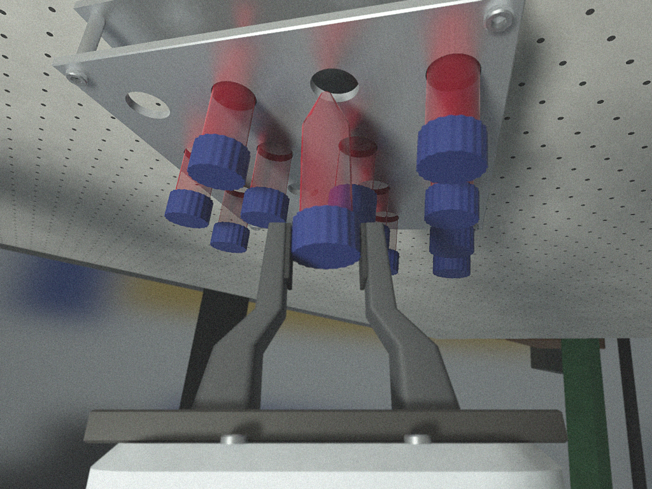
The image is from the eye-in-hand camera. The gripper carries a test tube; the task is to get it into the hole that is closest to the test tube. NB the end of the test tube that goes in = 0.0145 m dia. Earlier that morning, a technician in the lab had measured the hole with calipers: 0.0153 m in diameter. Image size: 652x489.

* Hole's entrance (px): (334,86)
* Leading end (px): (326,95)
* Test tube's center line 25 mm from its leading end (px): (326,161)
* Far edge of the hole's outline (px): (332,101)
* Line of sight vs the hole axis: 51 degrees
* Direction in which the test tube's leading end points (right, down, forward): [0.00, -0.91, 0.41]
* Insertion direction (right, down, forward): [0.11, -0.95, 0.31]
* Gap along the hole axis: 0.003 m
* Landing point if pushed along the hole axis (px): (326,88)

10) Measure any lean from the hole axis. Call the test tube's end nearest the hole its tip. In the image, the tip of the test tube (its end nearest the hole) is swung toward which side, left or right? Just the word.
left

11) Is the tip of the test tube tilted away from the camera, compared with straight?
Yes

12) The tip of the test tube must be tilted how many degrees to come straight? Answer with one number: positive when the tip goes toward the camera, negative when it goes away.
+7°

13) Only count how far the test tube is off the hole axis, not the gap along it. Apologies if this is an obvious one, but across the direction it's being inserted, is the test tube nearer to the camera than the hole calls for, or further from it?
further
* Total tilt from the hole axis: 9 degrees
